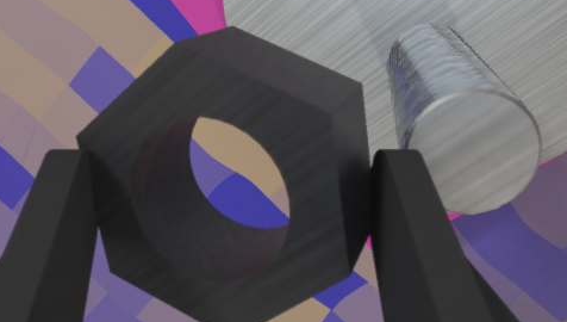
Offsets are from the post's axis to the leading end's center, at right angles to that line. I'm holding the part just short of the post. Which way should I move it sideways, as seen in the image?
Right.
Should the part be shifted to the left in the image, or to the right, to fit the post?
It should be shifted to the right.
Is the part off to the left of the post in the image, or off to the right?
It's off to the left.
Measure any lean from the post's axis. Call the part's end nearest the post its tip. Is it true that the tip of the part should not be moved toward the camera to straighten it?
No
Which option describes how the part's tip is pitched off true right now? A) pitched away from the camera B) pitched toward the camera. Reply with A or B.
A
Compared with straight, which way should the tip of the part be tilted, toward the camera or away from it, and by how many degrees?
Toward the camera, 2°
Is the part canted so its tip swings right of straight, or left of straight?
Right
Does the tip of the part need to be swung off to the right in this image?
No.
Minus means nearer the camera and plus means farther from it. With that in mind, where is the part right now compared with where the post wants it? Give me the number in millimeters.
-3.1 mm
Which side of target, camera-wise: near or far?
Near.
